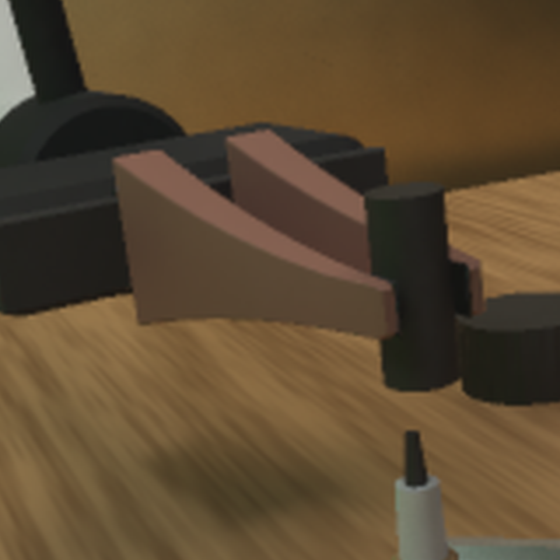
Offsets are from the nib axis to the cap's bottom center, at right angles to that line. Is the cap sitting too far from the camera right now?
No
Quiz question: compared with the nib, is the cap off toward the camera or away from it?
Toward it
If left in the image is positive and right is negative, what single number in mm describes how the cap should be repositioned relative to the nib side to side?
+2.9 mm
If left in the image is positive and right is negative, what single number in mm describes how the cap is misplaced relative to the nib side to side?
-2.9 mm
